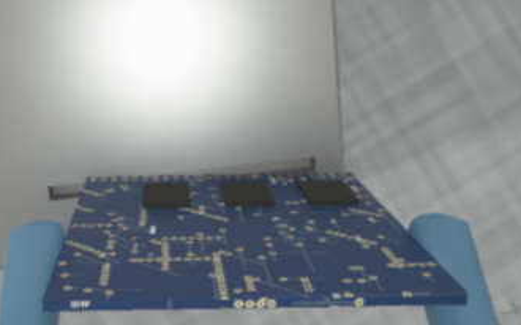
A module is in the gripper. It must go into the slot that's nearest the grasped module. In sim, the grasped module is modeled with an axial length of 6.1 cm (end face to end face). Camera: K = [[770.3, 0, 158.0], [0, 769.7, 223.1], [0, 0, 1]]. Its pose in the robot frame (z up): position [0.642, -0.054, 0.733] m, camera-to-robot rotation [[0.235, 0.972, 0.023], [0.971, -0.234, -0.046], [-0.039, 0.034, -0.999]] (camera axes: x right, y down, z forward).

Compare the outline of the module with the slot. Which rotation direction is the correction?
Counterclockwise

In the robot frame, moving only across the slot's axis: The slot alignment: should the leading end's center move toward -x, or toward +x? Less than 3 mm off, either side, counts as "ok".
ok

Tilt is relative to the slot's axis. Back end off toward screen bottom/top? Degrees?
Toward screen bottom, 4°

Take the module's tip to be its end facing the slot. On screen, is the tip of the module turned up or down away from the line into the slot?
up

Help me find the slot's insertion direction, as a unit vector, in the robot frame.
[-0.21, 0.03, -0.98]

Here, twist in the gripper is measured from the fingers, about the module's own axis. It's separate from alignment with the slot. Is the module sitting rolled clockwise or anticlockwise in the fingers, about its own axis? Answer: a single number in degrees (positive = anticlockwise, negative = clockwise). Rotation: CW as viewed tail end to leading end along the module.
0

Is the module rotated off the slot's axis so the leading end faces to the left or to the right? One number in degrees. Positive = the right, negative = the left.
-1

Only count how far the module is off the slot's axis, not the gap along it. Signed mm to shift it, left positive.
7.3 mm

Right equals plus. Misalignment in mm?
7.3 mm

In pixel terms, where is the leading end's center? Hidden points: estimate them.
(218,178)

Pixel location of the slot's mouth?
(181,178)

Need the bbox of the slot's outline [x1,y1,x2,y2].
[47, 156, 316, 200]

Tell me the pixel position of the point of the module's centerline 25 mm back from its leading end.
(229,215)

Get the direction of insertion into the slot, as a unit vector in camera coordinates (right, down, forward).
[0.02, -0.24, 0.97]

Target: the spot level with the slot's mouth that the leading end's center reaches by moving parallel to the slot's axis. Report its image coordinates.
(218,177)

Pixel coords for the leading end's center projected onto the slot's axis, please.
(181,179)
